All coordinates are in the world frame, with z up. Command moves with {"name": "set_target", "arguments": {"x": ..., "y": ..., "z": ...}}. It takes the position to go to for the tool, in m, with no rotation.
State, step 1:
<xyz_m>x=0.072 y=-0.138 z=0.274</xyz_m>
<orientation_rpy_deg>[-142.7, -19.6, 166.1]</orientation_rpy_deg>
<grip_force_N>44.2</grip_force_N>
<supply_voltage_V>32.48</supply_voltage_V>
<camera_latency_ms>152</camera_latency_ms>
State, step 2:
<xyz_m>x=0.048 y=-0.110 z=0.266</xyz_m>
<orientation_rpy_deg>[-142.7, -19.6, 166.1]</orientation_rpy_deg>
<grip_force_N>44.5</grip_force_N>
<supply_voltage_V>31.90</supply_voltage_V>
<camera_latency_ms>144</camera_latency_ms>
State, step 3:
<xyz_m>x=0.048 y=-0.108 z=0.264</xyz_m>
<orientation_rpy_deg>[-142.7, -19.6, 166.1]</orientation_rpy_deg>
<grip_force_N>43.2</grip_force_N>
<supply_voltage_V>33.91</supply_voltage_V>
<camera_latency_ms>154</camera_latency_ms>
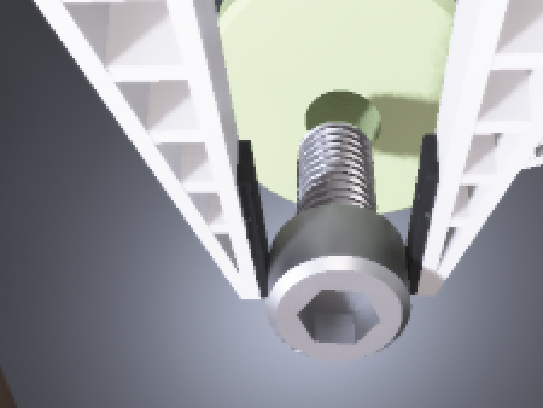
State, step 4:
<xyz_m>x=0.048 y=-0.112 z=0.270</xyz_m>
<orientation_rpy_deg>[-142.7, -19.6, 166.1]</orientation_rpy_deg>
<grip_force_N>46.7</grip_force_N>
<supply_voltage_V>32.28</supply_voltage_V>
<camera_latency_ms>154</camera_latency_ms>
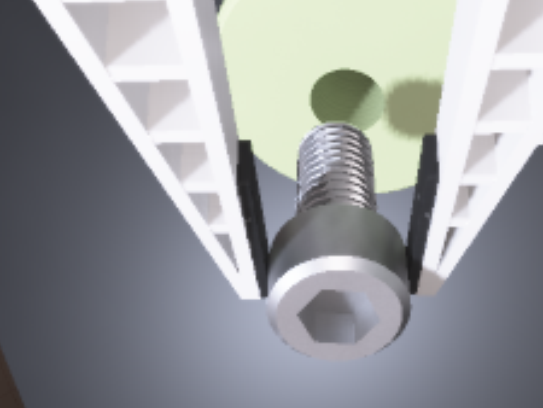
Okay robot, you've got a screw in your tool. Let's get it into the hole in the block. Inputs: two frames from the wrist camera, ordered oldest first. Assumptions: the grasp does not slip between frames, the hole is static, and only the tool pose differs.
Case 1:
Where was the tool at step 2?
x=0.048 y=-0.110 z=0.266
